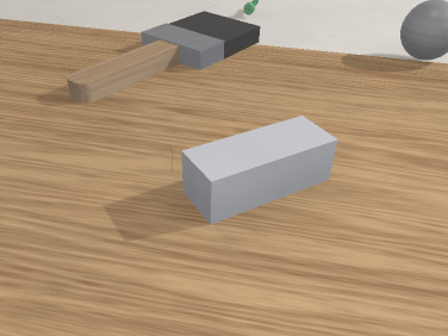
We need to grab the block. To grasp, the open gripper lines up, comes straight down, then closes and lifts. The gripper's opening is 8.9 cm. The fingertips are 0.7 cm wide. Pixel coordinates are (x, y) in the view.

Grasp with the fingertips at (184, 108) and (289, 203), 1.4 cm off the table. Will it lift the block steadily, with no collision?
Yes
